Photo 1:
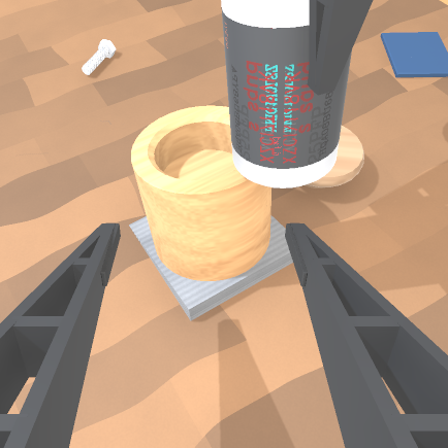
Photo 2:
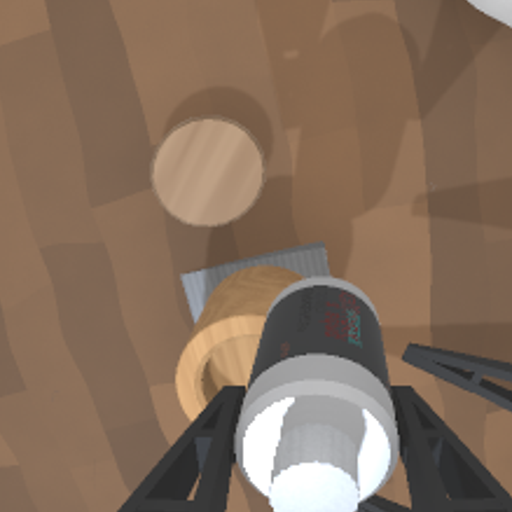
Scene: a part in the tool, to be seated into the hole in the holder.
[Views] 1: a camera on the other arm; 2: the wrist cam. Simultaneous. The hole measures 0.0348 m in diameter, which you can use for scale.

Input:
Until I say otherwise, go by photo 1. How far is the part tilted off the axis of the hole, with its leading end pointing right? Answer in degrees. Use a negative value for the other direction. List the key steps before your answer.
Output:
Leading end at [283, 159]
30 mm back along its center line: [286, 74]
If it were straight, that would be at [288, 75]
The difference has a component of 1.6 px left
At about 3.58 px/mm, that's 1.6 / 3.58 = 0.4 mm
Its back end leans asin(0.4 / 30) = 1° that way, so its leading end points right
Answer: +1
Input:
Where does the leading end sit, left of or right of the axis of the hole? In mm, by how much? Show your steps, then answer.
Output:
Leading end at [283, 159], hole at [200, 144]
Gap along the axis ≈ 0.5 mm
Pushed straight in, it lands at [283, 160]
Its miss has a component of 82.1 px right
Scale that way ≈ 2.89 px/mm
Offset = 82.1 / 2.89 = 28.4 mm
Answer: Right, 28.4 mm
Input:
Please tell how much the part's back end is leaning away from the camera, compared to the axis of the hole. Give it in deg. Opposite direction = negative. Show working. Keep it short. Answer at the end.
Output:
If it were straight, the part would be seen about 51° from end-on
It's seen about 53° from end-on
Its back end leans 53 - 51 = 2° away from the camera, so its leading end points towards the camera
Answer: +2
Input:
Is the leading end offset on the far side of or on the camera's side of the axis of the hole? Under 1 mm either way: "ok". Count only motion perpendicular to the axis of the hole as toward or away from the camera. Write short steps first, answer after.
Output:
Photo 1: leading end at [283, 159], hole at [200, 144]
Photo 2: leading end at [322, 327], hole at [254, 389]
Let g be the gap along the axis, d the offset away from photo 1's camera, and s the offset to the right in photo 1
s ≈ 28.4 mm
In photo 1 it looks -8.2 mm out along the axis: 0.81 g + 0.59 d - 0.06 s = -8.2
In photo 2 it looks 16.2 mm across the axis (right is positive): -0.99 d + 0.17 s = 16.2
Solving: g = 0.3 mm, d = -11.5 mm
Answer: Camera's side
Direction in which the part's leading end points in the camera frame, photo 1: [0.12, 0.66, 0.74]
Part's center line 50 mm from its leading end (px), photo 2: [317, 423]
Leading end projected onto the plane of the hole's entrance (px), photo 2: [322, 327]
